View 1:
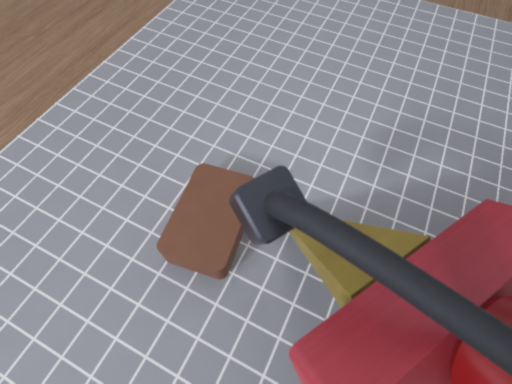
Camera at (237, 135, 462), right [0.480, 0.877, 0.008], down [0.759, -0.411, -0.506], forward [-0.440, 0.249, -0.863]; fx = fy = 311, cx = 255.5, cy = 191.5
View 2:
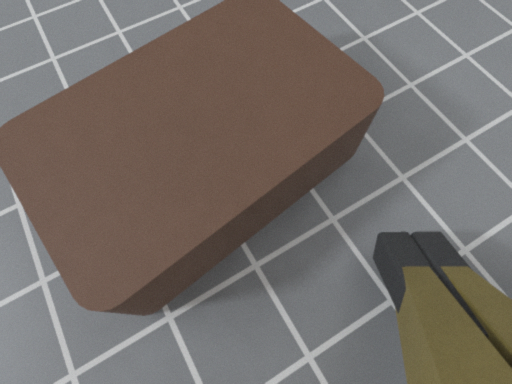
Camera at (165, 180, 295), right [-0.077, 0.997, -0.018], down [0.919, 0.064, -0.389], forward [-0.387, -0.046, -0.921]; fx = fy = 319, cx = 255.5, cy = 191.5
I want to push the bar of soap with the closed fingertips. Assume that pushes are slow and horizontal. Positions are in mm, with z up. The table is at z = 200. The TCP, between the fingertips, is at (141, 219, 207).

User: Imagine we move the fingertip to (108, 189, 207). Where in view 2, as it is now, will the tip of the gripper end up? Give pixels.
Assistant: (300, 137)

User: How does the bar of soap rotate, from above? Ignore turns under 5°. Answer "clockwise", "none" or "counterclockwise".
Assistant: counterclockwise
